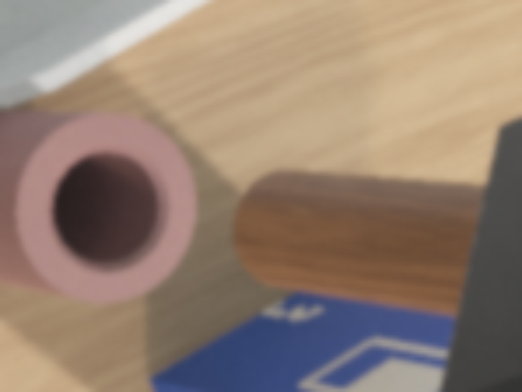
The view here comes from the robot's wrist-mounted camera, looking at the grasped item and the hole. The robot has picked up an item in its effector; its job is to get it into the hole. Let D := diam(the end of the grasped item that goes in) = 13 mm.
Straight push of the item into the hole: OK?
Yes. It's lined up and straight, so slide it straight in.
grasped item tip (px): (285, 228)
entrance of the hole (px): (110, 208)
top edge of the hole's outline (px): (117, 151)
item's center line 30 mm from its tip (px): (458, 249)
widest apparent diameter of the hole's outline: 114 px
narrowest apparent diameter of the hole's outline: 106 px
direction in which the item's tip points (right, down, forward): [-0.72, -0.06, 0.69]
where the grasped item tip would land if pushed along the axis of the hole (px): (111, 207)
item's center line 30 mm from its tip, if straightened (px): (458, 248)
